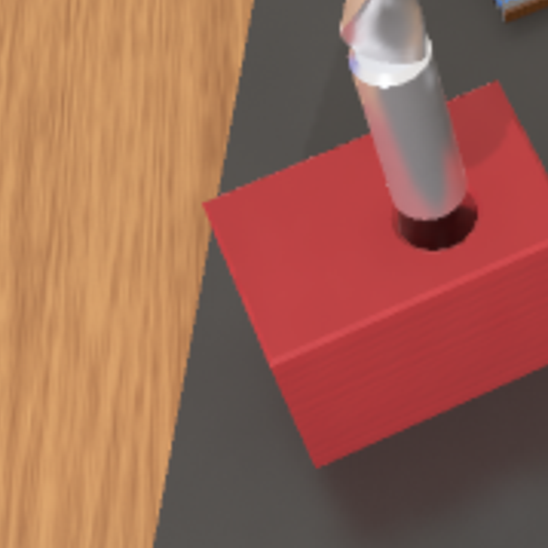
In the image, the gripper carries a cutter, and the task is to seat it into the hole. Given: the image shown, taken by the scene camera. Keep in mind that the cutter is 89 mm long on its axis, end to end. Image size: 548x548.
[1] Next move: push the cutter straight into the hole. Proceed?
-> Yes. It's lined up and straight, so guide it straight in.

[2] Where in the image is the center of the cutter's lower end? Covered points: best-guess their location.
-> (430, 191)

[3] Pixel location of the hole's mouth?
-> (436, 213)

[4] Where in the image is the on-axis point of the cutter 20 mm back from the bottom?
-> (410, 122)

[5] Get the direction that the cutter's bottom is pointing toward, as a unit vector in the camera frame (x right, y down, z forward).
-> [0.04, 0.58, 0.81]

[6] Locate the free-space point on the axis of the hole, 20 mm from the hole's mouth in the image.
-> (417, 146)

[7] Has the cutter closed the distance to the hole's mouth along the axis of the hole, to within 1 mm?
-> No

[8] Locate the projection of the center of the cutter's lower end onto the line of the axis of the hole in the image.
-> (429, 189)

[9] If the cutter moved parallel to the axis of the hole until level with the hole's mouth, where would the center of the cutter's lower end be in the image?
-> (437, 215)

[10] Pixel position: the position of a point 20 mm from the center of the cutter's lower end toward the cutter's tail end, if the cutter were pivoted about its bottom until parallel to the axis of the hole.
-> (410, 122)
